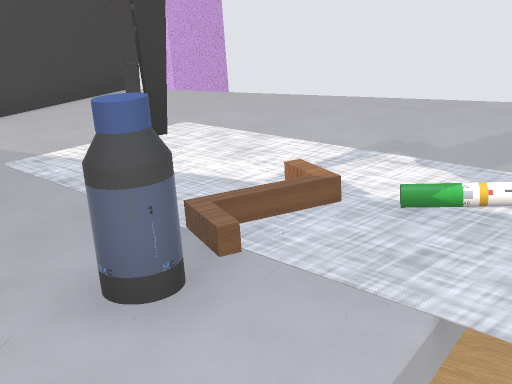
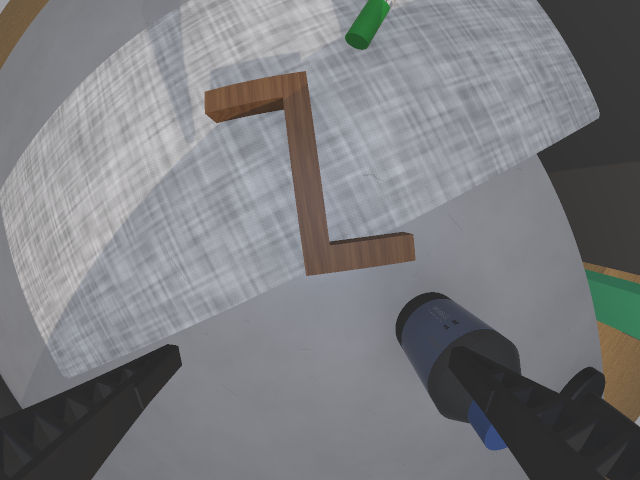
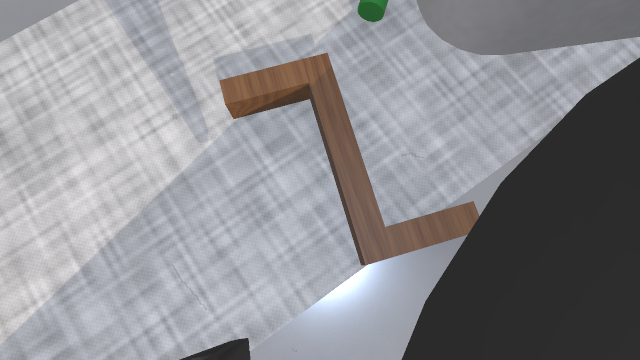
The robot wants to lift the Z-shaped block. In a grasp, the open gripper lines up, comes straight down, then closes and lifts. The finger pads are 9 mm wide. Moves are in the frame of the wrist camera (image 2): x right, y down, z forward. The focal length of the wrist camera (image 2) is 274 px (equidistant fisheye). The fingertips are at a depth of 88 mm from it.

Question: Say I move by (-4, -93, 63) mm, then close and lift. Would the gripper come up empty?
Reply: No
